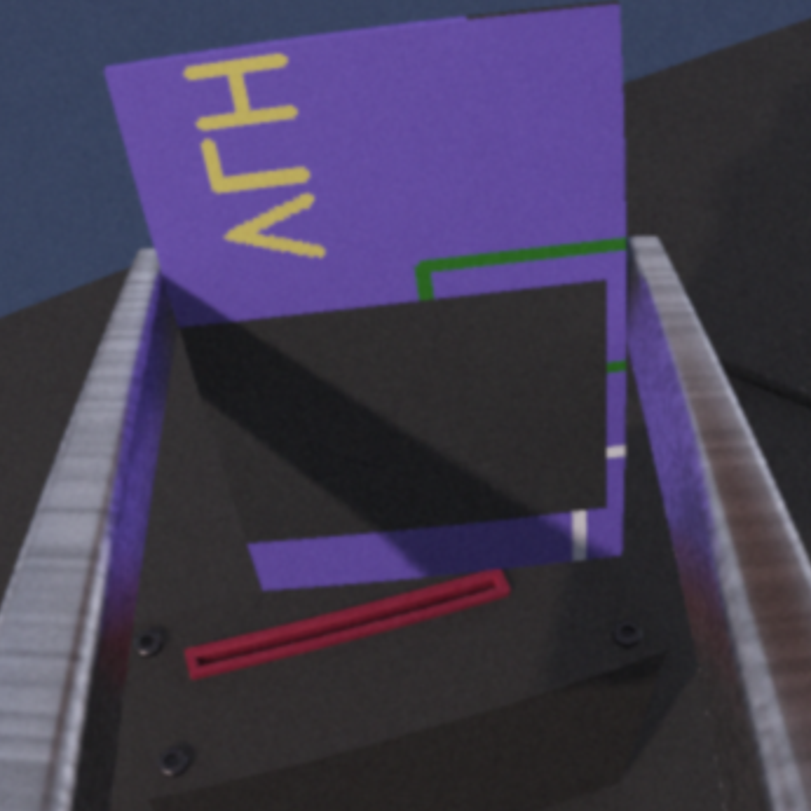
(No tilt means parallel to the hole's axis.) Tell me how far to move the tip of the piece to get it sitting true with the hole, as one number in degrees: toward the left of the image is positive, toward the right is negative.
6°

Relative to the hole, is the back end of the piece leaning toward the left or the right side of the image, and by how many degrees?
Toward the left side, 6 degrees

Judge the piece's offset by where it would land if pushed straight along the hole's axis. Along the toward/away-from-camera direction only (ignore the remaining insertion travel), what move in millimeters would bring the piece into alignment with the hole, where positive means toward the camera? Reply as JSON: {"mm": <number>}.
{"mm": -11.1}

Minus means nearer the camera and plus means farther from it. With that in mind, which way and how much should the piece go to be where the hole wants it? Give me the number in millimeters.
+11.1 mm

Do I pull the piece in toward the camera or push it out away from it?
Push it out away from the camera, 11.1 mm.

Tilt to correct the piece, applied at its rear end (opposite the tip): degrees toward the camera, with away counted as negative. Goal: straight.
5°

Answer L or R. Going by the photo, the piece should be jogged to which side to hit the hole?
L

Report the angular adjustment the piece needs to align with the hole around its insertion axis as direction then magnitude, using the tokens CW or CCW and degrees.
CCW 16

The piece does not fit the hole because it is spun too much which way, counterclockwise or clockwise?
clockwise
